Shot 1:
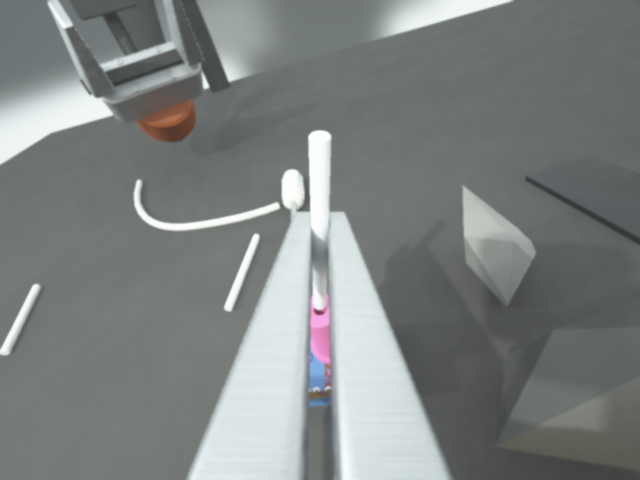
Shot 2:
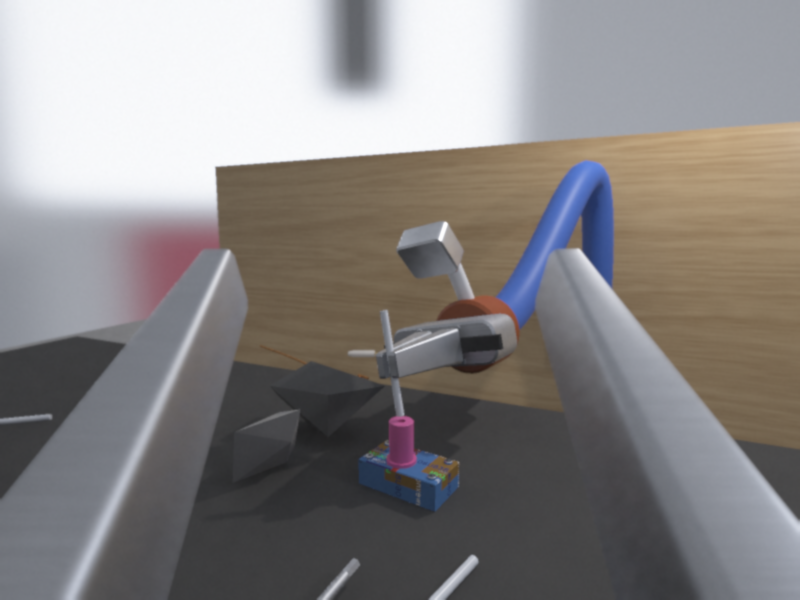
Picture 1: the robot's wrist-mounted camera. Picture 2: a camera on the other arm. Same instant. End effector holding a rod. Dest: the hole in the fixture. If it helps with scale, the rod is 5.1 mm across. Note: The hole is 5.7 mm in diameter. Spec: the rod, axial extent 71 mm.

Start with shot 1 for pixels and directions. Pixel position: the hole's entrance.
[320, 309]
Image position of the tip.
[320, 304]
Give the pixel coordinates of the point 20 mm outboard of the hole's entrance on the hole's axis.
[308, 278]
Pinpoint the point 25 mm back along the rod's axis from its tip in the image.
[320, 264]
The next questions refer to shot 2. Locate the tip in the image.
[400, 416]
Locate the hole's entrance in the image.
[401, 420]
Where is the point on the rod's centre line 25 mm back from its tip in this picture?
[394, 379]
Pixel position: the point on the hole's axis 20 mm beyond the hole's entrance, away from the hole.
[401, 392]
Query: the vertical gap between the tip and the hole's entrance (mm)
3
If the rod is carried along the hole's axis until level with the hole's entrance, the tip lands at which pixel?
[400, 420]
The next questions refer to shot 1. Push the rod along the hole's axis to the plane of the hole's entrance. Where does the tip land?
[321, 309]
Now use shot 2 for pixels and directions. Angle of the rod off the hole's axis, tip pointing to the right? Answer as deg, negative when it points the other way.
9.0
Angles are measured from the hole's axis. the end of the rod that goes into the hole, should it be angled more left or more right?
left
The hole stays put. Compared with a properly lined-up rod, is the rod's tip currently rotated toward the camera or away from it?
The tip is rotated 8.9° toward the camera.
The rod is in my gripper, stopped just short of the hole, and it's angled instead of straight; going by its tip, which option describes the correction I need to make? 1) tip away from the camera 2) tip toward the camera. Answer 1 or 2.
1
